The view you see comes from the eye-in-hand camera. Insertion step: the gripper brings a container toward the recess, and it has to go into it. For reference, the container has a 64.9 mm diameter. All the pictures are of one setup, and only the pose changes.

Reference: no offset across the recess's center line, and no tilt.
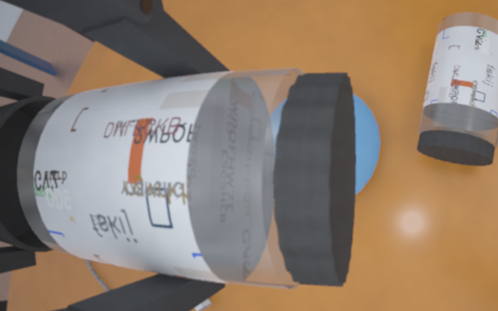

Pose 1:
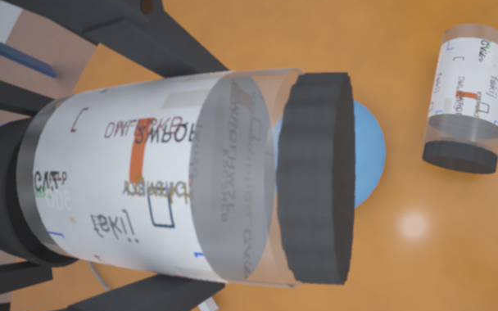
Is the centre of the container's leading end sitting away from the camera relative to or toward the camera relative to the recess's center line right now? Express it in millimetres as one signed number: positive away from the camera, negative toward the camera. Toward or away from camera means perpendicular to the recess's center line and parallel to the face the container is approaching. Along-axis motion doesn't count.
-7.1
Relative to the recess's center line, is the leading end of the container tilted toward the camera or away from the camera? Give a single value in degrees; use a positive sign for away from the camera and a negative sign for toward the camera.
0
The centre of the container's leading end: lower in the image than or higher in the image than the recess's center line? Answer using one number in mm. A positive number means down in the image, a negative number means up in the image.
-6.7
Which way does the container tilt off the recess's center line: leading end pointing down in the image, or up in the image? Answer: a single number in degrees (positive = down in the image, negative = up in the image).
0
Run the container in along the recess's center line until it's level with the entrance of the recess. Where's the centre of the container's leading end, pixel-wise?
(50, 175)

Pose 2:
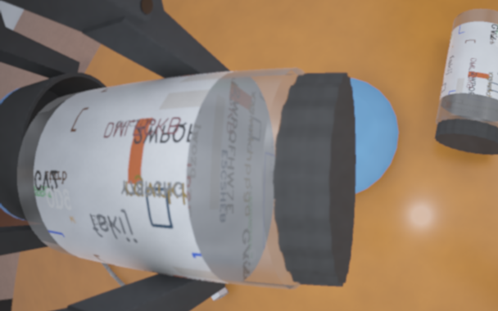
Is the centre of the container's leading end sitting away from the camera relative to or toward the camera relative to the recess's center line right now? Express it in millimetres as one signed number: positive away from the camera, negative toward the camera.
-11.1
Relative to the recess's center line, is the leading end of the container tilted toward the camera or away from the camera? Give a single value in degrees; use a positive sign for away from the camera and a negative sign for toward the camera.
0
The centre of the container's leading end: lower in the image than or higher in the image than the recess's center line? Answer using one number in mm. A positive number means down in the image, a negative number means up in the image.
10.4
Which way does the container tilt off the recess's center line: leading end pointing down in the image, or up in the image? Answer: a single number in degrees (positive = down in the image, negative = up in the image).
0
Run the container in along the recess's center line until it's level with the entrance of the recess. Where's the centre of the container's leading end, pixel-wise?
(63, 174)
